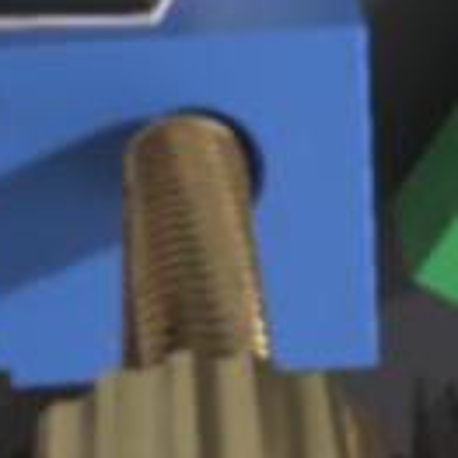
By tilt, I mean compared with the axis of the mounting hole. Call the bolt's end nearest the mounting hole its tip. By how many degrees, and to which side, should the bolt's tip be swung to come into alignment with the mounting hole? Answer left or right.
3.7 degrees, right
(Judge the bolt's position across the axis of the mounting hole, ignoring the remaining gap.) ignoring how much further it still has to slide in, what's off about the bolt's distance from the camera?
it's too close
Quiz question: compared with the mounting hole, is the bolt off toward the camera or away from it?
Toward it
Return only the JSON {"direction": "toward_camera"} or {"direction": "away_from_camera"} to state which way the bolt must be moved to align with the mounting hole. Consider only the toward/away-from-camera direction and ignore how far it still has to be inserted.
{"direction": "away_from_camera"}
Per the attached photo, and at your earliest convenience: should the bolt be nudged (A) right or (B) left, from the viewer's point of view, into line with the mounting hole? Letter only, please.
A
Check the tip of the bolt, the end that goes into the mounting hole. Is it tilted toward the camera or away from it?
Toward the camera
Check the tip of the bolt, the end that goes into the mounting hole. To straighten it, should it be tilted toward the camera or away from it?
Away from it
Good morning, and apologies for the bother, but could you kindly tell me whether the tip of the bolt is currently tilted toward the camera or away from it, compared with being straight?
Toward
